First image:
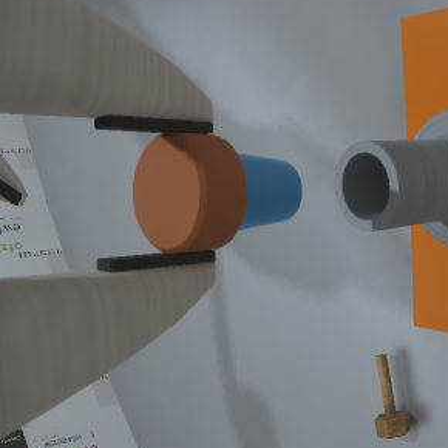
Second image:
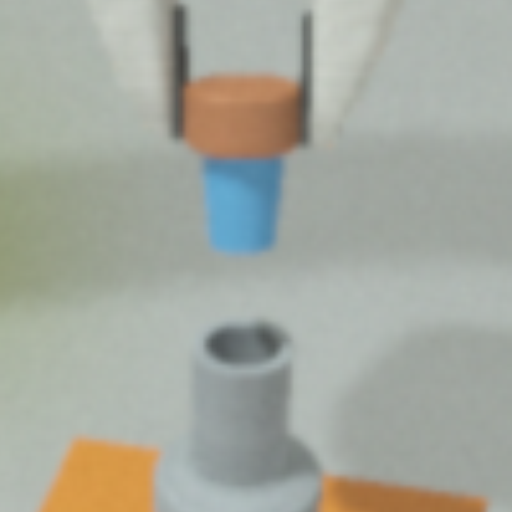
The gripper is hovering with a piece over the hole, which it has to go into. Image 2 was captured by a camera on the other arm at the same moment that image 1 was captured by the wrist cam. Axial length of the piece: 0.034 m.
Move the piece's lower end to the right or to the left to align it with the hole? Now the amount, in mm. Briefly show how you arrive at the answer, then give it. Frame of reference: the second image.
Tip at (242, 242), hole at (242, 345)
Gap along the axis ≈ 27.5 mm
Pushed straight in, it lands at (239, 346)
Its miss has a component of 3.3 px to the left
Scale that way ≈ 4.25 px/mm
Offset = 3.3 / 4.25 = 0.8 mm
Answer: 0.8 mm right

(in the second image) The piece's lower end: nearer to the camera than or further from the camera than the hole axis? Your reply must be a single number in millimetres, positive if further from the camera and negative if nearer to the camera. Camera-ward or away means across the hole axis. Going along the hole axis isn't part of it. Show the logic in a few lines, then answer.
The second image: tip at (242, 242), hole at (242, 345)
The first image: tip at (279, 191), hole at (365, 186)
Let g be the gap along the axis, d the offset away from the second image's camera, and s the offset to the right in the second image
s ≈ -0.8 mm
In the second image it looks 22.4 mm out along the axis: 0.83 g + 0.56 d = 22.4
In the first image it looks 20.3 mm out along the axis: 0.72 g - 0.69 d - 0.09 s = 20.3
Solving: g = 27.4 mm, d = -0.7 mm
Answer: -0.7

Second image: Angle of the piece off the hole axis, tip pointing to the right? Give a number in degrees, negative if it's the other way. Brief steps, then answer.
Tip at (242, 242)
30 mm back along its center line: (243, 104)
If it were straight, that would be at (246, 113)
The difference has a component of 3.1 px to the left
At about 4.84 px/mm, that's 3.1 / 4.84 = 0.6 mm
Its back end leans asin(0.6 / 30) = 1° that way, so its tip points to the right
Answer: 1

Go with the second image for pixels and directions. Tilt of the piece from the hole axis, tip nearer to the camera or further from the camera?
Nearer
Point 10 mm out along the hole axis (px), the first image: (336, 188)
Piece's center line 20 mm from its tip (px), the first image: (215, 192)
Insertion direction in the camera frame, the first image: [0.74, -0.06, 0.67]
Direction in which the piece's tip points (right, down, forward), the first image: [0.61, -0.01, 0.79]
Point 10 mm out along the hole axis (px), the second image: (243, 308)
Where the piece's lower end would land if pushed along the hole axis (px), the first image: (362, 184)

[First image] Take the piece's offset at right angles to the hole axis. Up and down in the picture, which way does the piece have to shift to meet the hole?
Down
